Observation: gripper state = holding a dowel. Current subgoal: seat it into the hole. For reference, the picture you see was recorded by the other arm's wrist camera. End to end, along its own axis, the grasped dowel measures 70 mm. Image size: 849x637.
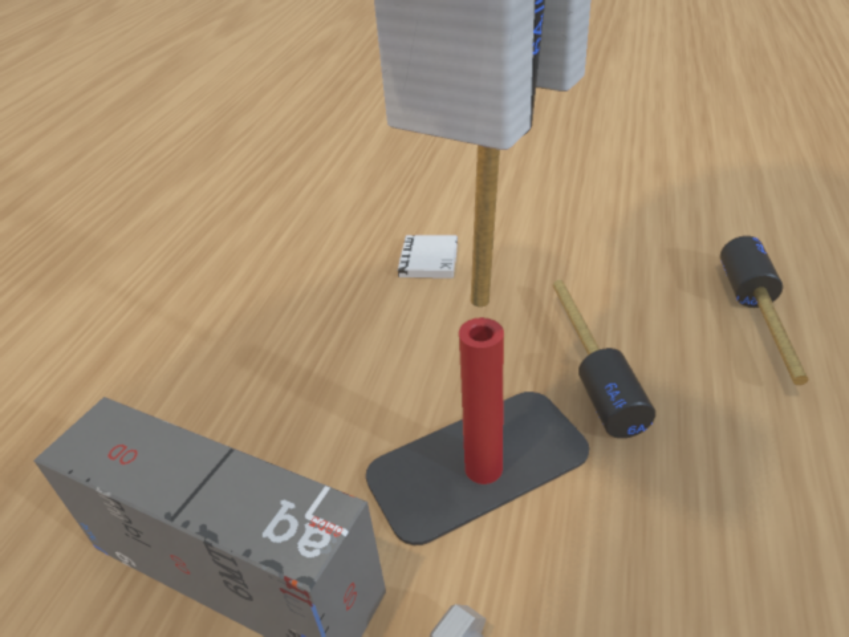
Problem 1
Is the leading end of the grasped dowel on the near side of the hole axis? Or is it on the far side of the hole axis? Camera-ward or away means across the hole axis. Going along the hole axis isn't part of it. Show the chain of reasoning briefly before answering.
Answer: Tip at (479, 300), hole at (481, 332)
Gap along the axis ≈ 11.0 mm
Pushed straight in, it lands at (480, 335)
Its miss has a component of 2.9 px to the near side
Scale that way ≈ 2.7 px/mm
Offset = 2.9 / 2.7 = 1.1 mm
Answer: near side
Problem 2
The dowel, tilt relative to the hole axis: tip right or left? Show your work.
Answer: Tip at (479, 300)
30 mm back along its center line: (486, 191)
If it were straight, that would be at (477, 189)
The difference has a component of 8.4 px right
At about 4.83 px/mm, that's 8.4 / 4.83 = 1.7 mm
Its upper end leans asin(1.7 / 30) = 3° that way, so its tip points left
Answer: left
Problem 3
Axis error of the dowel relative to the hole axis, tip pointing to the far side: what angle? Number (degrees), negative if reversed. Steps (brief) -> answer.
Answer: Tip at (479, 300)
30 mm back along its center line: (486, 191)
If it were straight, that would be at (477, 189)
The difference has a component of 2.2 px to the near side
At about 2.45 px/mm, that's 2.2 / 2.45 = 0.9 mm
Its upper end leans asin(0.9 / 30) = 2° that way, so its tip points to the far side
Answer: 2
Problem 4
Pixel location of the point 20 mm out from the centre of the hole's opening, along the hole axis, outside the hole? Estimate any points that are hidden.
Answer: (480, 267)
